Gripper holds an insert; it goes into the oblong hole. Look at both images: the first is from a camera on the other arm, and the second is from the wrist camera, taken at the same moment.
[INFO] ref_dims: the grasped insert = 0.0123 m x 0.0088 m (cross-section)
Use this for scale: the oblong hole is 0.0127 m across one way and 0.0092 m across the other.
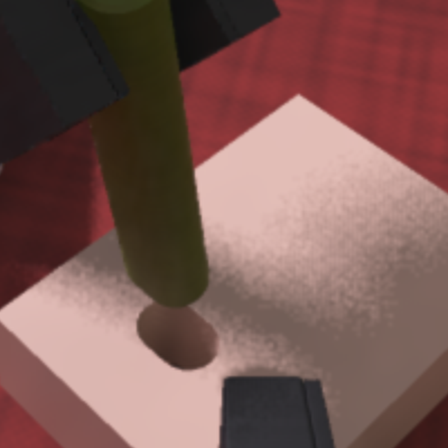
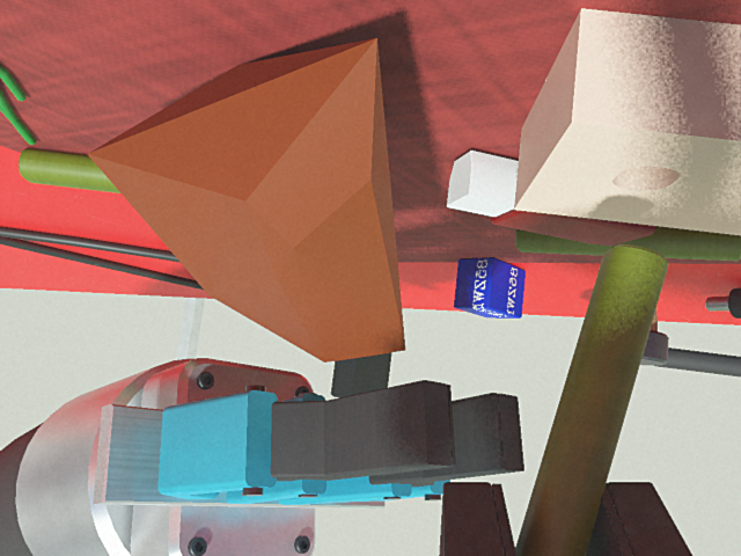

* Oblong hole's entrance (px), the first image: (177, 334)
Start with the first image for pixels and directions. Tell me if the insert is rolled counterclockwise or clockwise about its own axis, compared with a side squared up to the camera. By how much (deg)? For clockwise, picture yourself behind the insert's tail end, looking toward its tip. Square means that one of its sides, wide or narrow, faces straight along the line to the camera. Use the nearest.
Counterclockwise, 35°
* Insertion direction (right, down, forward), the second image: [0.12, -0.98, 0.16]
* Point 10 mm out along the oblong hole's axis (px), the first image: (181, 290)
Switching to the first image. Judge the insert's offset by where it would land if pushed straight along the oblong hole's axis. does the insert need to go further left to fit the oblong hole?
no
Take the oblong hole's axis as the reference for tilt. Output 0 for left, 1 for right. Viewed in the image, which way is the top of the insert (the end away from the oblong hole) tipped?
0
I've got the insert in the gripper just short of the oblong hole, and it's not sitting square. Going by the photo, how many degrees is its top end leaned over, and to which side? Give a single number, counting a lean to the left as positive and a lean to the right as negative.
8°
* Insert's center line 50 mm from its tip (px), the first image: (119, 29)
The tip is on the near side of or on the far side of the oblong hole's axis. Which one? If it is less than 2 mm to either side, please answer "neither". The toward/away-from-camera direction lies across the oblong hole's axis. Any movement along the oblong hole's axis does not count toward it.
neither
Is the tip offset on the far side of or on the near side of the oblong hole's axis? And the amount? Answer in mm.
0 mm
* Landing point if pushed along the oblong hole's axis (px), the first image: (163, 331)
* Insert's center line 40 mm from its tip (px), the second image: (563, 504)
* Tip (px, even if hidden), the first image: (167, 272)
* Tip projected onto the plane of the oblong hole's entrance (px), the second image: (641, 175)
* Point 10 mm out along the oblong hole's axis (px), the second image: (641, 238)
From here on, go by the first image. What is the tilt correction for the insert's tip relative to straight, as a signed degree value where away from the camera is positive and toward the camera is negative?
-9°
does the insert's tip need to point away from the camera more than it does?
no
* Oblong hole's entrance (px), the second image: (645, 179)
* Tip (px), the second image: (636, 255)
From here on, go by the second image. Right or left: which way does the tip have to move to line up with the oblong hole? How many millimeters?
Right, 1 mm
